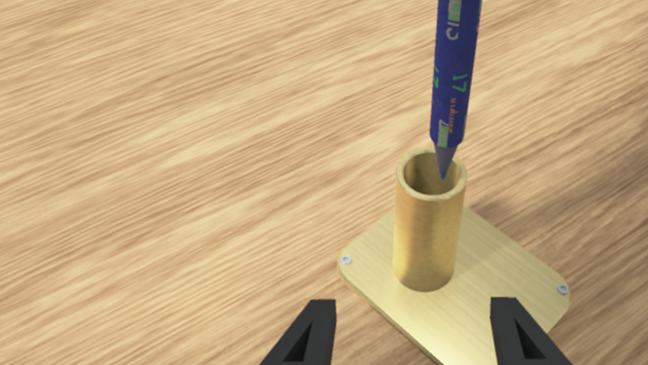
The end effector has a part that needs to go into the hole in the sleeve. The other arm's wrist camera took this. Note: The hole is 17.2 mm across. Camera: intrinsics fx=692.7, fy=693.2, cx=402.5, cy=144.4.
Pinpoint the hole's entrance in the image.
(431, 172)

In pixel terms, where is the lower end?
(442, 178)

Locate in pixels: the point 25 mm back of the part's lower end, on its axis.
(447, 125)

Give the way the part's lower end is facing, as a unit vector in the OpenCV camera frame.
[-0.01, 0.59, 0.80]

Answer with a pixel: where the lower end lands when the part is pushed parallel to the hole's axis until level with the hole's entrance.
(442, 181)

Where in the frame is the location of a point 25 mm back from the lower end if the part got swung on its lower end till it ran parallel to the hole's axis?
(448, 117)

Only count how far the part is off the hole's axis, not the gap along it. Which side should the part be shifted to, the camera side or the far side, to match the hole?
The far side, 3.2 mm.

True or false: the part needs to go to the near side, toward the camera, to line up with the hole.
False

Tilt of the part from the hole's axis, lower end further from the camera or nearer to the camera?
Further

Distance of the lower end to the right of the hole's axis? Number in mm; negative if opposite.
+3.4

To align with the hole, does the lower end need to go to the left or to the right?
Left

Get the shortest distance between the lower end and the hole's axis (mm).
4.6
